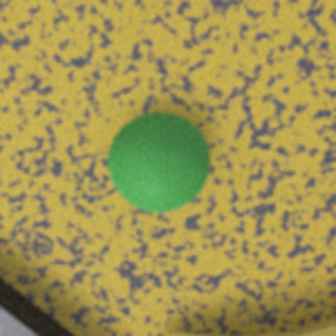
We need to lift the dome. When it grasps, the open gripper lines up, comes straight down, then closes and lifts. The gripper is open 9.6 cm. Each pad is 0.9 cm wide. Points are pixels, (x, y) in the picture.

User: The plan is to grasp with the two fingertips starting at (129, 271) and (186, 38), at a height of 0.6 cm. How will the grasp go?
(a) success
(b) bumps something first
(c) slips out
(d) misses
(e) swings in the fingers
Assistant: a
